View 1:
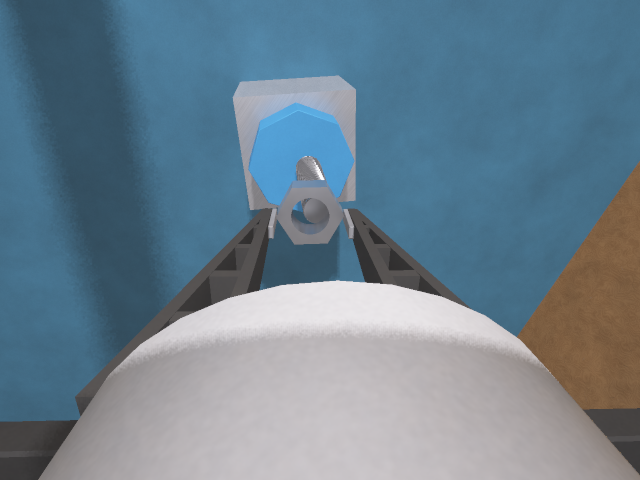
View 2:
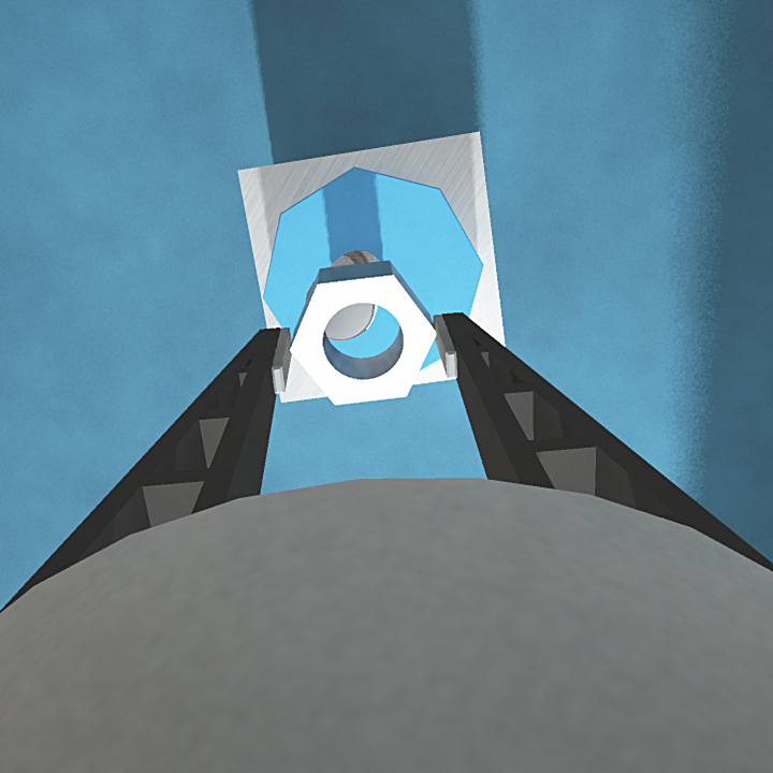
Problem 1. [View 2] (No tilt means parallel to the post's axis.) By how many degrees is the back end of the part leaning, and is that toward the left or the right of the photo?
5°, toward the right.
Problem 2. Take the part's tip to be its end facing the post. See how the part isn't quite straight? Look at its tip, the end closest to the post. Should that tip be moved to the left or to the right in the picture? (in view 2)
Right
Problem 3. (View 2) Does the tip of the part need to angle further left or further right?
Further right
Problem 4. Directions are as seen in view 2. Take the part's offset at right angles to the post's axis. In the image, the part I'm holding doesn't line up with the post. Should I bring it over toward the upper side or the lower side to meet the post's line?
upper
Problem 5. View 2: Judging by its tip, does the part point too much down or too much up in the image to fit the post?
up
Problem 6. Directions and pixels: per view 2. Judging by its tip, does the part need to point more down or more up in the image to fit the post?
down
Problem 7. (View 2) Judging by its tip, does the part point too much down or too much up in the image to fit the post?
up
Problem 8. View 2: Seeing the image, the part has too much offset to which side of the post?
The right
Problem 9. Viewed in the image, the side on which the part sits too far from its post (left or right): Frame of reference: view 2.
Right
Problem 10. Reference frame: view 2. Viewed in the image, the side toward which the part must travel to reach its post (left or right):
Left
